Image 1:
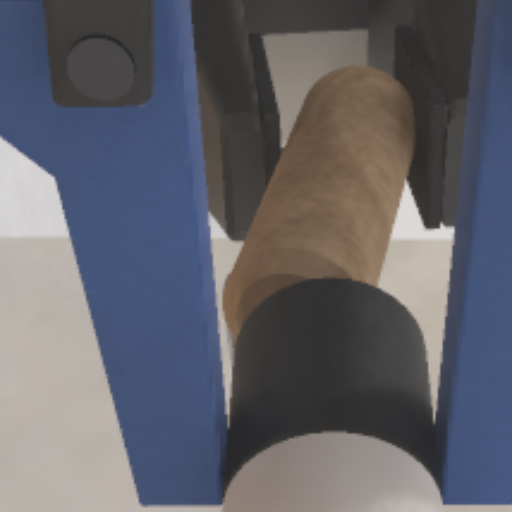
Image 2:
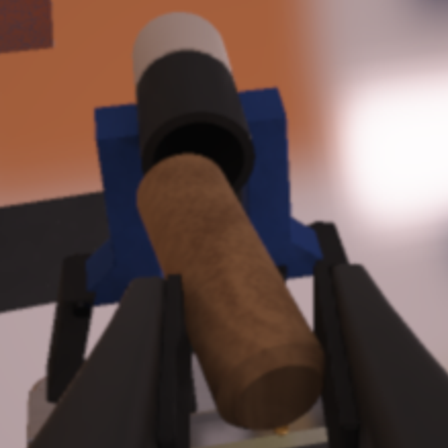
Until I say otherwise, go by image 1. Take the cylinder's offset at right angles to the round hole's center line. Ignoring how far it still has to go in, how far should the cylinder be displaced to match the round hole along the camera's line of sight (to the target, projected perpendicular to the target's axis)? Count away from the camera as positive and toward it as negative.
+2.2 mm
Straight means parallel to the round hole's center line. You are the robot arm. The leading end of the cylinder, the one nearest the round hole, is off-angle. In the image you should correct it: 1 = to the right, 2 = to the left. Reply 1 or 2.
1
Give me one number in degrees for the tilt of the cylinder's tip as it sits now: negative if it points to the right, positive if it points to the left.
+10°
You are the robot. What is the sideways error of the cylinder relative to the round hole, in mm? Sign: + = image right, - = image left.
-4.4 mm
